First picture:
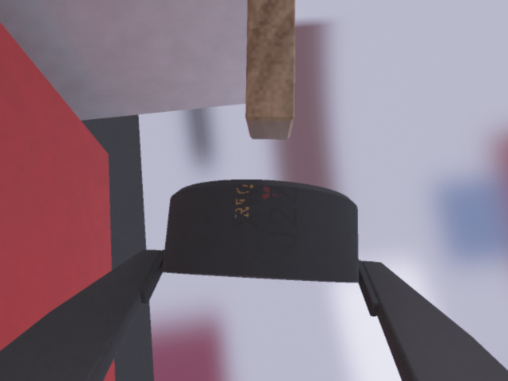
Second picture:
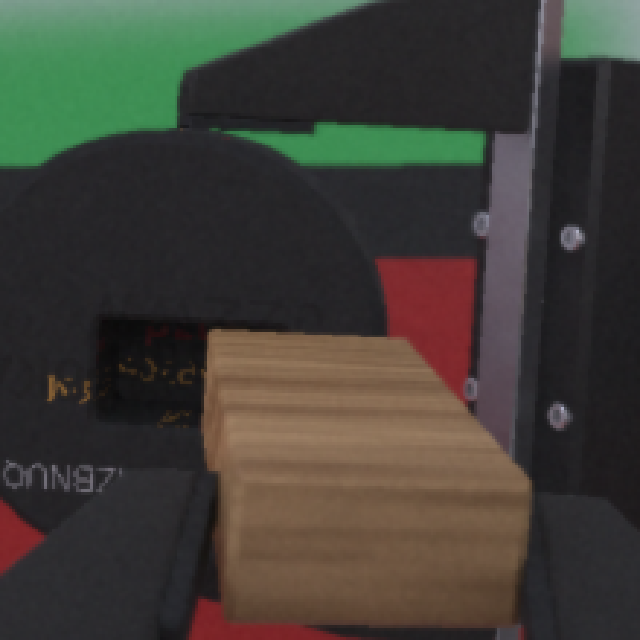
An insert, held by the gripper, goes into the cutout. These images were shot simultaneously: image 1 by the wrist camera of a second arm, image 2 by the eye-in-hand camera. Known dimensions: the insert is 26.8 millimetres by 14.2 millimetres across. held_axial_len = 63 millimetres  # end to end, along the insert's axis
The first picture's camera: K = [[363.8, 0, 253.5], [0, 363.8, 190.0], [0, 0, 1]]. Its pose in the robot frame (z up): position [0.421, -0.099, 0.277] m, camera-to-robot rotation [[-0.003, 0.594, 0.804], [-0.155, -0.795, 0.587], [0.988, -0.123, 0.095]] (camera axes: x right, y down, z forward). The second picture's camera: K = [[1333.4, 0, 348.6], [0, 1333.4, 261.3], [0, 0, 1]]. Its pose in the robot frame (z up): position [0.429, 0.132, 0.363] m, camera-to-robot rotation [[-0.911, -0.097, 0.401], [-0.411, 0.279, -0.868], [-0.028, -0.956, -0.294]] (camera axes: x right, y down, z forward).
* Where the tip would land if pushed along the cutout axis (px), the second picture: (313, 359)
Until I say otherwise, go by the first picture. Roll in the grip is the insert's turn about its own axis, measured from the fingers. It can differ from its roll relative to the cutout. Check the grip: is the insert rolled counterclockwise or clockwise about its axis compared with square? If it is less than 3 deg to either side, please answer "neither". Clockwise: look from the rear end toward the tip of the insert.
neither
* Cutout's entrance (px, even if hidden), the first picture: (255, 199)
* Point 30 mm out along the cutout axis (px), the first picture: (260, 122)
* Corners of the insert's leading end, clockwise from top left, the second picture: (215, 334), (400, 344), (392, 433), (209, 425)
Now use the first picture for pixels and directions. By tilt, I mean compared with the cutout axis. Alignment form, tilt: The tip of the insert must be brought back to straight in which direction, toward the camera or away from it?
The tip must be brought back 10° toward the camera.
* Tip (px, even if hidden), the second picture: (305, 384)
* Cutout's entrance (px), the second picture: (189, 376)
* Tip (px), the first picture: (269, 131)
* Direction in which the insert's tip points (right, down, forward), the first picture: [-0.02, 1.00, -0.08]
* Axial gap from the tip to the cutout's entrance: 18.9 mm
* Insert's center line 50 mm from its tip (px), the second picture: (359, 506)
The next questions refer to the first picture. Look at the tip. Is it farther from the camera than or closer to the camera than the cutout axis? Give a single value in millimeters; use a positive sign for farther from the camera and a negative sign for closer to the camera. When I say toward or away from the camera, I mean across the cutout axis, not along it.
-18.2
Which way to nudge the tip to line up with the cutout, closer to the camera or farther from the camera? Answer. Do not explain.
Farther
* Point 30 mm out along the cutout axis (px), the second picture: (154, 421)
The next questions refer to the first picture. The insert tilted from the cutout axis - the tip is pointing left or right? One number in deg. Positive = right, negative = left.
2
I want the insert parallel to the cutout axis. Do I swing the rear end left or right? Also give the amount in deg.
Right, 2 deg
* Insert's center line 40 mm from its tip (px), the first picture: (271, 12)
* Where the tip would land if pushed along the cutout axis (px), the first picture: (267, 187)
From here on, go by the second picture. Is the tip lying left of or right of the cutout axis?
Right
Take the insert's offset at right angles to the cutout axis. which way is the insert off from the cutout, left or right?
right
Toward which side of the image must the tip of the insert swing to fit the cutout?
Right
